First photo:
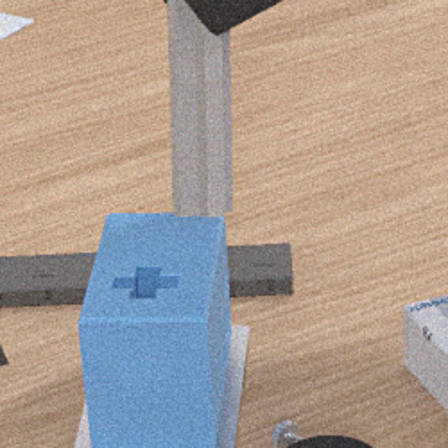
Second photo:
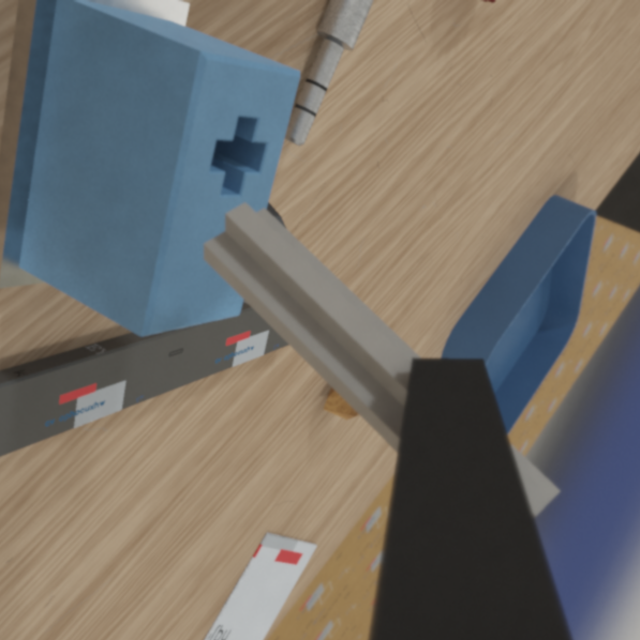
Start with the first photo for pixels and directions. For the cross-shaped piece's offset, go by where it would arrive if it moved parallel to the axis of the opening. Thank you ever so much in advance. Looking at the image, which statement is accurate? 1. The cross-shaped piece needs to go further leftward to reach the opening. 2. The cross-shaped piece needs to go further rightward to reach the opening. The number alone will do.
1

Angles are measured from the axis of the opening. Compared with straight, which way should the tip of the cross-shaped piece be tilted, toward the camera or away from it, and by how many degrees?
Away from the camera, 17°

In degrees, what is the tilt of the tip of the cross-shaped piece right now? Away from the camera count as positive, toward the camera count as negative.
-17°

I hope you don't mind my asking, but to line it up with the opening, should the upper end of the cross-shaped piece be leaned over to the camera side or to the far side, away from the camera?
Camera side

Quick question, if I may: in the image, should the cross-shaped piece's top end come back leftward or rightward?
It should come back 3° leftward.

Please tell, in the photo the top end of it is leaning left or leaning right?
right

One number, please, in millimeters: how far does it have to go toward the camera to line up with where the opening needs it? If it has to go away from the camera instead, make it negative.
+8 mm

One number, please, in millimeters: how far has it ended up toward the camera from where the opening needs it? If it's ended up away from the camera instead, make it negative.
-8 mm
